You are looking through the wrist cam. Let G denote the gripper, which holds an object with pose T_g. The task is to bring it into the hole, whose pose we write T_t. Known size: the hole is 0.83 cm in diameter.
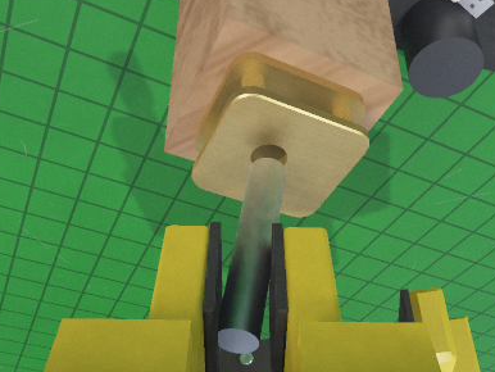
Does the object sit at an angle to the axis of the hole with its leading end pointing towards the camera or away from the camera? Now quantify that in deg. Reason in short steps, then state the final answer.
Leading end at (268, 171)
30 mm back along its center line: (248, 277)
If it were straight, that would be at (269, 287)
The difference has a component of 8.1 px towards the camera
At about 2.78 px/mm, that's 8.1 / 2.78 = 2.9 mm
Its rear end leans asin(2.9 / 30) = 6° that way, so its leading end points away from the camera
=> 6 degrees away

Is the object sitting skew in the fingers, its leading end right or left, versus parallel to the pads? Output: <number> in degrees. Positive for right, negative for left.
+8

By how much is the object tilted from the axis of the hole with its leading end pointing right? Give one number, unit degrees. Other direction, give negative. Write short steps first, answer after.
Leading end at (268, 171)
30 mm back along its center line: (248, 277)
If it were straight, that would be at (269, 287)
The difference has a component of 20.3 px left
At about 5.17 px/mm, that's 20.3 / 5.17 = 3.9 mm
Its rear end leans asin(3.9 / 30) = 7° that way, so its leading end points right
=> +7

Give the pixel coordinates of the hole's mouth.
(269, 157)

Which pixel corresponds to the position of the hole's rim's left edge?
(250, 158)

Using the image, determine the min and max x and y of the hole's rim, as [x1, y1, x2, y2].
[250, 144, 287, 170]

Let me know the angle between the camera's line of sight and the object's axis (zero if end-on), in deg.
42

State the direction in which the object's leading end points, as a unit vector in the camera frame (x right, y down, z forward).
[0.13, -0.80, 0.59]

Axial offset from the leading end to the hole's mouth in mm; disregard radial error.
5.1 mm

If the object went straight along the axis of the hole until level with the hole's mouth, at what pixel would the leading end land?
(267, 154)

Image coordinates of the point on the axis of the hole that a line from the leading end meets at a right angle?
(269, 174)
